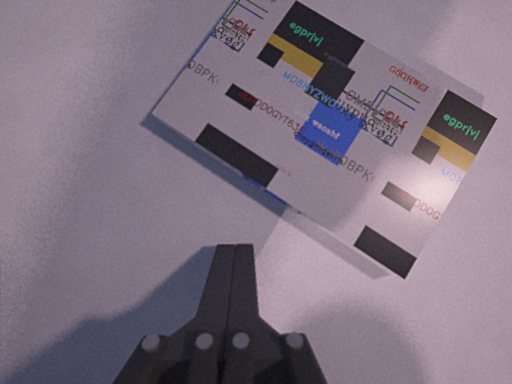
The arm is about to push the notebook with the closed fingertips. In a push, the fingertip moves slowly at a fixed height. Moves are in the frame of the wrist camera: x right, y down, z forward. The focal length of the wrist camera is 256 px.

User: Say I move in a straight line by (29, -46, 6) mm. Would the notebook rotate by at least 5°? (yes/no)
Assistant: no

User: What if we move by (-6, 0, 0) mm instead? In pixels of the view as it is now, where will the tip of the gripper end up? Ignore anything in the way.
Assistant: (223, 256)
